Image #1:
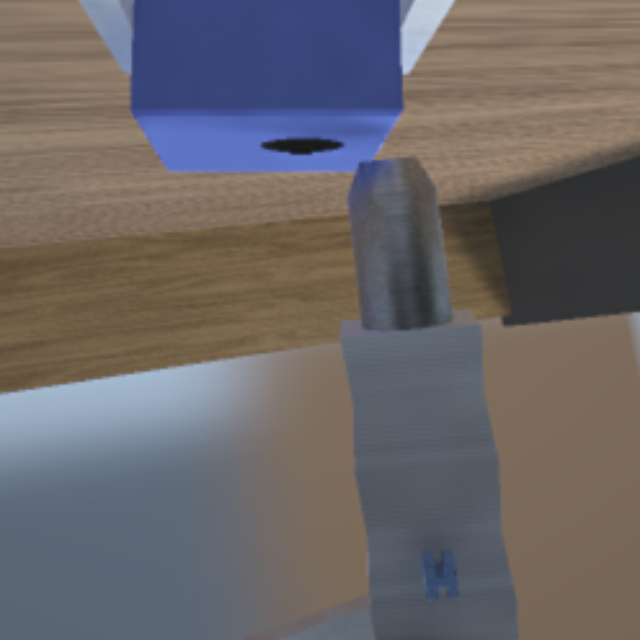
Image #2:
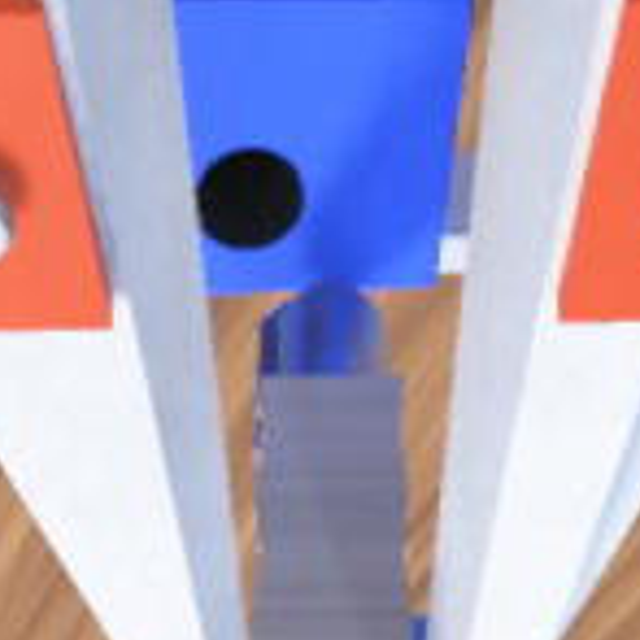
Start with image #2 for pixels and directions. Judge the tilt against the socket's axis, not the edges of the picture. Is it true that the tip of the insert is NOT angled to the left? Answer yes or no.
yes
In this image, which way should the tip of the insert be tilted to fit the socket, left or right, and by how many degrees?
Left, 9 degrees
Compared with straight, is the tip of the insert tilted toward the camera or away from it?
The tip is tilted 4° toward the camera.
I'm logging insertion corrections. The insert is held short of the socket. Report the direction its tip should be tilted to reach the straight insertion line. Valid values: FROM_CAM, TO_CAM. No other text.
FROM_CAM
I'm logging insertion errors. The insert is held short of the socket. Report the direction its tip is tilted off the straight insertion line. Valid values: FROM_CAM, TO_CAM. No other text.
TO_CAM
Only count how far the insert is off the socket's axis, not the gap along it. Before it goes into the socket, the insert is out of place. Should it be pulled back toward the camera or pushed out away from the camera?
Pulled back
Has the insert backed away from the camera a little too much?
Yes
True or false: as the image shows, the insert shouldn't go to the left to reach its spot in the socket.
False
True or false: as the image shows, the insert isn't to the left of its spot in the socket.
True
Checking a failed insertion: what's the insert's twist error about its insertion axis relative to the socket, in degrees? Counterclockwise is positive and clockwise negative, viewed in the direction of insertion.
5°
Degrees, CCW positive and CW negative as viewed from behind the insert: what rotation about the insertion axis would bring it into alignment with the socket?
-5°
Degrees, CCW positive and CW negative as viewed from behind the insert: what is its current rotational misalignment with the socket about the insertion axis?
5°
